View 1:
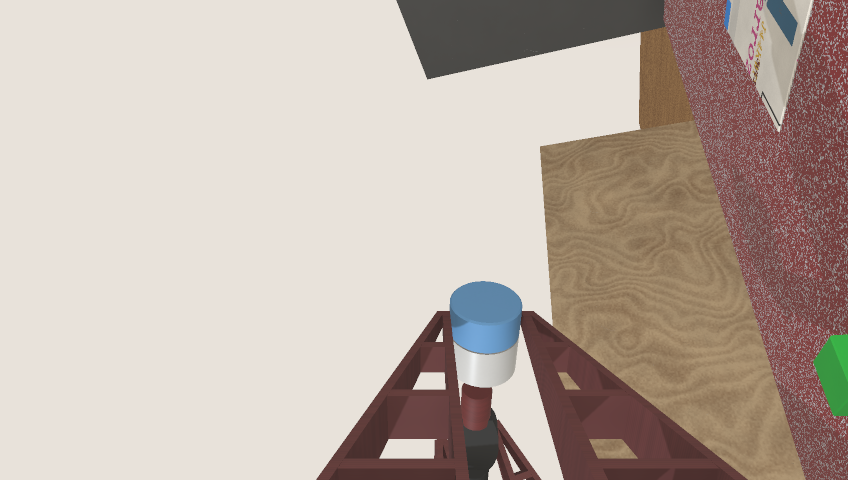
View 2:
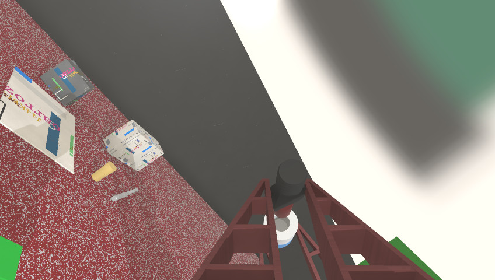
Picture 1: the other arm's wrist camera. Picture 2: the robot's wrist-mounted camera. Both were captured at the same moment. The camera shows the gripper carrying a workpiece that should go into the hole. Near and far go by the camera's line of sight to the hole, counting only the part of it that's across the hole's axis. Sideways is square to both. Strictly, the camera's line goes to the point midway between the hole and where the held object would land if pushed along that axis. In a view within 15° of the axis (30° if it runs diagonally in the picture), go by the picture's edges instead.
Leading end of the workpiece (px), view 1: x=477, y=388
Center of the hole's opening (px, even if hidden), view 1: x=481, y=362
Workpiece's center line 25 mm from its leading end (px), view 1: x=474, y=432
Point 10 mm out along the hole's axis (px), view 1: x=480, y=382
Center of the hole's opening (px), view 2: x=280, y=222
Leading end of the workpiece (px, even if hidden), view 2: x=281, y=209
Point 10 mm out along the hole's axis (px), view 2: x=282, y=218
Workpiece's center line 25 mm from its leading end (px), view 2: x=285, y=196
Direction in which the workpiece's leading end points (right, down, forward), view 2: [0.01, 0.51, 0.86]
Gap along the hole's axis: 17.2 mm
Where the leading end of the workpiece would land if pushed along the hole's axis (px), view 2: x=279, y=217
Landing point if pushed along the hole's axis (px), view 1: x=479, y=354

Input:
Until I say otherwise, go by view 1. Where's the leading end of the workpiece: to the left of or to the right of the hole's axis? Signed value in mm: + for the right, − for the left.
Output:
-1.0

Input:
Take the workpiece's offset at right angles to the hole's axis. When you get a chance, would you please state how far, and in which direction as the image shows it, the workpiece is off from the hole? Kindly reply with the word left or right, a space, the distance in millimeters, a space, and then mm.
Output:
left 1.0 mm

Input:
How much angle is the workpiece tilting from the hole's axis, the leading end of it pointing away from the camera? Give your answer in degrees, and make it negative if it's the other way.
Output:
0

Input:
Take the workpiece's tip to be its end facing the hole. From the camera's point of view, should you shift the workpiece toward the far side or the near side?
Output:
The near side
